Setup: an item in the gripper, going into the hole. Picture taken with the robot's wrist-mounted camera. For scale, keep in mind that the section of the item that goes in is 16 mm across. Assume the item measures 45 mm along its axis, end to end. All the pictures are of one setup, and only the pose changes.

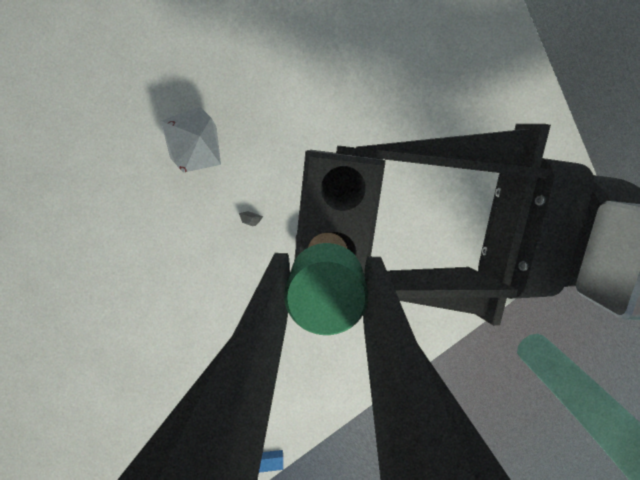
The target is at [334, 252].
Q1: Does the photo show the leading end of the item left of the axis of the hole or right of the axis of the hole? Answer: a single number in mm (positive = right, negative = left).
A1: -2.9
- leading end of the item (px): [327, 252]
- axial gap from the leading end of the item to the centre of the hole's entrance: 2.4 mm

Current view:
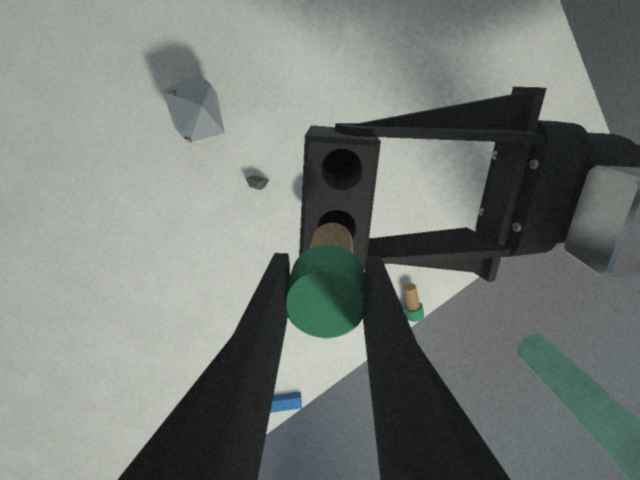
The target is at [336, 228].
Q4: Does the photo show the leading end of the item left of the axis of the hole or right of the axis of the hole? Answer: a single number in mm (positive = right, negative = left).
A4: -1.8
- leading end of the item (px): [332, 241]
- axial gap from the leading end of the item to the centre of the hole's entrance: 17.8 mm

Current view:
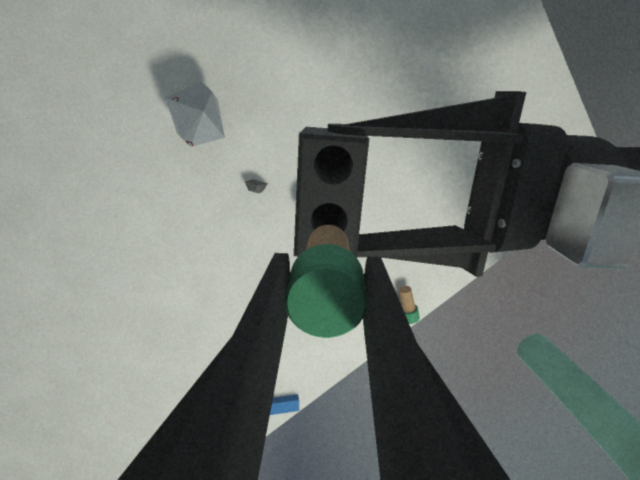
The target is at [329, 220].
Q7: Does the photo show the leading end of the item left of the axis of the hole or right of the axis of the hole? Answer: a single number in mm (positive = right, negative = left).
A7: 0.0
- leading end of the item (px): [328, 243]
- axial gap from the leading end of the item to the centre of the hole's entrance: 29.1 mm

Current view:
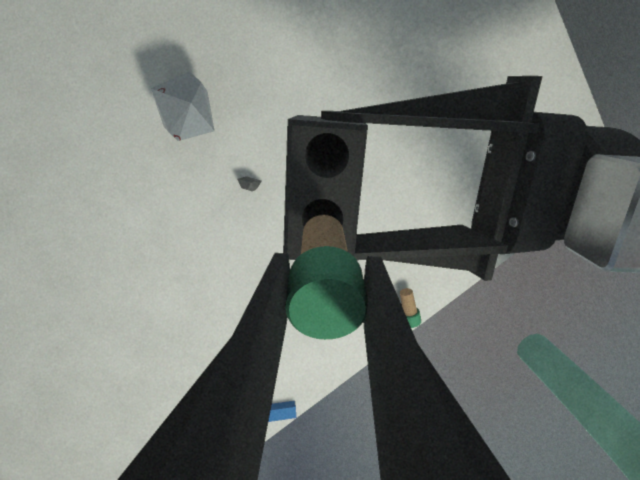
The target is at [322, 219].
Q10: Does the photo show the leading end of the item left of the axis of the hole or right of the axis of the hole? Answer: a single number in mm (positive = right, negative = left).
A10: 0.8
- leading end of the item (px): [323, 233]
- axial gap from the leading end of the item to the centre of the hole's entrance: 11.0 mm

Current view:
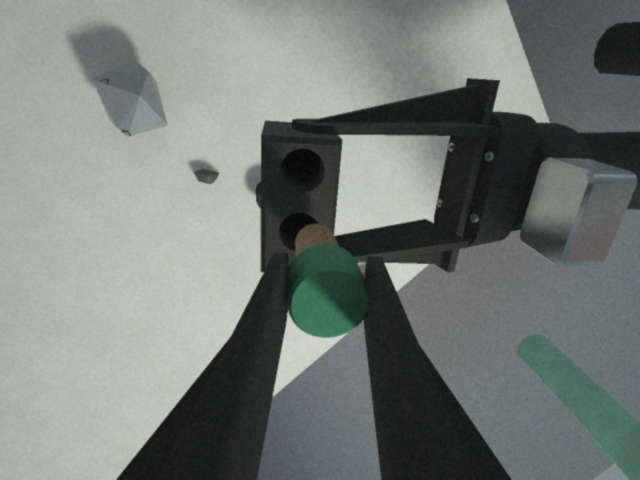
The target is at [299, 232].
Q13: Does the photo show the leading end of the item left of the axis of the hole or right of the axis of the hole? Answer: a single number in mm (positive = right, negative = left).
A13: 5.3
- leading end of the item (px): [315, 242]
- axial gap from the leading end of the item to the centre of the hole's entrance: 10.5 mm

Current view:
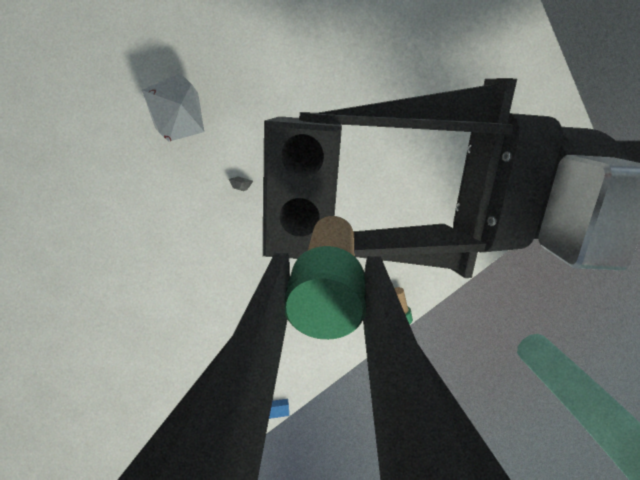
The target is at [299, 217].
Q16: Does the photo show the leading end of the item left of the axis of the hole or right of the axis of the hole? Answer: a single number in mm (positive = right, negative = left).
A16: 13.9
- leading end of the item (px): [333, 234]
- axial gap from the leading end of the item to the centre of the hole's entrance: 15.6 mm

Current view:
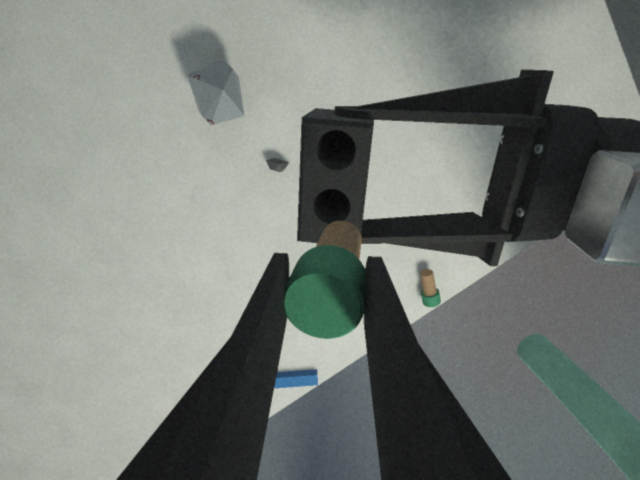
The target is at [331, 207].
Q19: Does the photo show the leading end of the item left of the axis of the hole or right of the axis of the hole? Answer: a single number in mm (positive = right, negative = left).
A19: 6.8
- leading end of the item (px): [341, 239]
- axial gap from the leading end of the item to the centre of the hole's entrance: 29.6 mm

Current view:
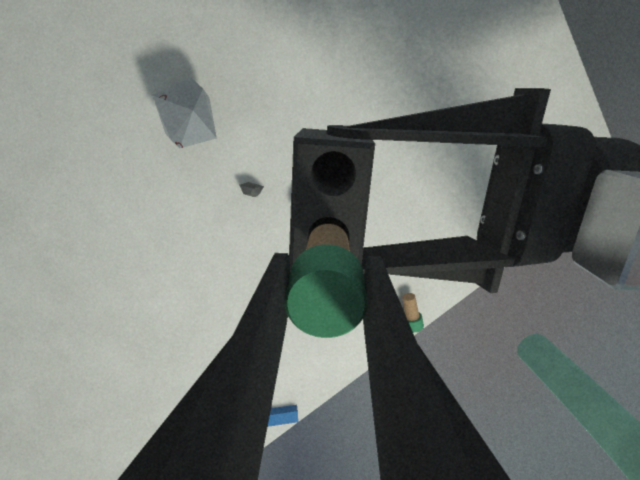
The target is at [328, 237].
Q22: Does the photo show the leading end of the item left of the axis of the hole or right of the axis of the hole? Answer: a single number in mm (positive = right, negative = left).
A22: 0.0
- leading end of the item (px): [328, 242]
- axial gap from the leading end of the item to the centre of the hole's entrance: 6.2 mm
